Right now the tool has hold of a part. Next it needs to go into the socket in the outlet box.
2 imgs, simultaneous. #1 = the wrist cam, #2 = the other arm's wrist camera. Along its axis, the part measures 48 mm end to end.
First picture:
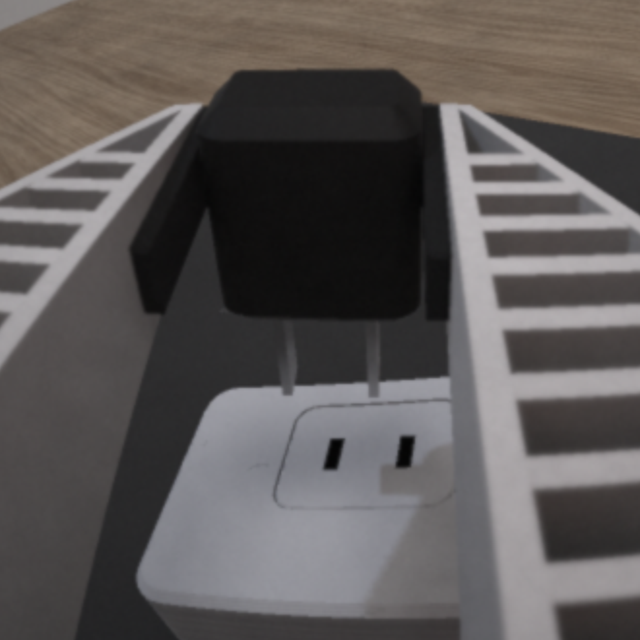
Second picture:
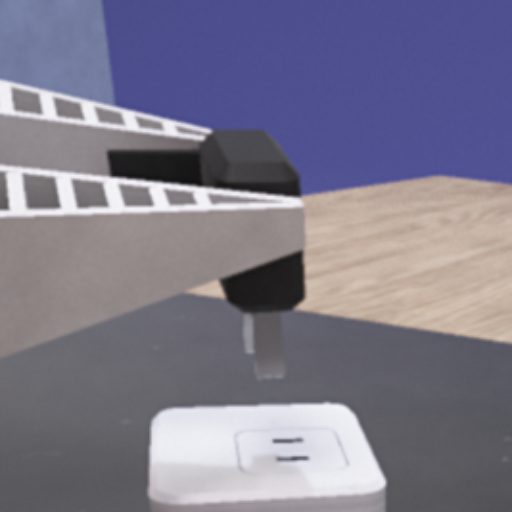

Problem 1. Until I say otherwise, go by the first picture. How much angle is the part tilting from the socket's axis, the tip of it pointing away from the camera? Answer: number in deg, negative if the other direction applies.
+6
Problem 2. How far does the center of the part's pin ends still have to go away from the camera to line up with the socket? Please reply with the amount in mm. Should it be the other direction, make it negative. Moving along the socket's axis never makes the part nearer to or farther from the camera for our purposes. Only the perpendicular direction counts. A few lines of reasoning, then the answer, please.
The first picture: tip at [332, 383], socket at [369, 453]
The second picture: tip at [264, 363], socket at [290, 449]
Let g be the gap along the axis, d the offset away from the first picture's camera, and s the offset to the right in the first picture
s ≈ -1.8 mm
In the first picture it looks 11.8 mm out along the axis: 0.7 g + 0.72 d + 0.01 s = 11.8
In the second picture it looks -4.6 mm across the axis (right is positive): 0.89 d + 0.46 s = -4.6
Solving: g = 21.2 mm, d = -4.2 mm
So: +4.2
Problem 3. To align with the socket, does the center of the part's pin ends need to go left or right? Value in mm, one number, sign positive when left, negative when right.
-1.8
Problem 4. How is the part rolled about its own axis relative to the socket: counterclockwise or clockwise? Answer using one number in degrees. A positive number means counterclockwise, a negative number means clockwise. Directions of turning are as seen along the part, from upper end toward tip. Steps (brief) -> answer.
Across its tip, its midline runs from [285, 382] to [379, 384]
Matched to the socket, that would run from [286, 378] to [379, 387]
So it's rolled about 6° counterclockwise
So: +6
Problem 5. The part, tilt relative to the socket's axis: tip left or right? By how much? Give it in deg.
left, 10 deg
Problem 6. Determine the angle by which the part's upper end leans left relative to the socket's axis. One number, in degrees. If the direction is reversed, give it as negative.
-10
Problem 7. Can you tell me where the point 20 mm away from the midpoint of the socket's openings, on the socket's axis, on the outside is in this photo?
[339, 369]
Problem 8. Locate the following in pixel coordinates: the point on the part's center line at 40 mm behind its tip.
[315, 149]
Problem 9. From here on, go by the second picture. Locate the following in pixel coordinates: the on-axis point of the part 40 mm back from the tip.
[250, 187]
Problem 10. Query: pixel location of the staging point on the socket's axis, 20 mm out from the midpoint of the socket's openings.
[285, 368]
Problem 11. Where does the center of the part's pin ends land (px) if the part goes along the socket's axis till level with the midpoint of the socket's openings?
[271, 450]
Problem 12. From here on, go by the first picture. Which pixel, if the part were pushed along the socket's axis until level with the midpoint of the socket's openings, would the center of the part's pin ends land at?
[365, 472]
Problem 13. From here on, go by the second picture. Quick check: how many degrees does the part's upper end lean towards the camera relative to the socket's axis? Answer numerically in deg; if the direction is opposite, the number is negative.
+12
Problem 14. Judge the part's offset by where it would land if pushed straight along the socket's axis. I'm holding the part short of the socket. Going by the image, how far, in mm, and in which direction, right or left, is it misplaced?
4.6 mm, left
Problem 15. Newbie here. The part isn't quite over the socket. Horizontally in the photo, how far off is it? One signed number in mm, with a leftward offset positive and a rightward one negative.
+4.6 mm
